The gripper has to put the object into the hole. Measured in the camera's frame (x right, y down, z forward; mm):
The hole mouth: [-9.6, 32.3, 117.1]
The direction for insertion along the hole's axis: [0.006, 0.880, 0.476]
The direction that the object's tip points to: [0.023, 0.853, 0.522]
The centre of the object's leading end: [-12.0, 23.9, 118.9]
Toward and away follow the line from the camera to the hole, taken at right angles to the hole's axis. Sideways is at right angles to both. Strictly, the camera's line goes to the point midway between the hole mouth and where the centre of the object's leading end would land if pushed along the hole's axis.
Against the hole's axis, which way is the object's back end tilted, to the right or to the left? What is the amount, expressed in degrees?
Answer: left, 1 degree
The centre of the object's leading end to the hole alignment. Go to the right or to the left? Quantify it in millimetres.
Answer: right, 1.7 mm
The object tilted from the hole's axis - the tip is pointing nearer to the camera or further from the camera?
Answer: further
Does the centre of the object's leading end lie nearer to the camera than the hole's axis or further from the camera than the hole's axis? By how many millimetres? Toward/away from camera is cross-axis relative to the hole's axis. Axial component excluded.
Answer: further, 5.8 mm
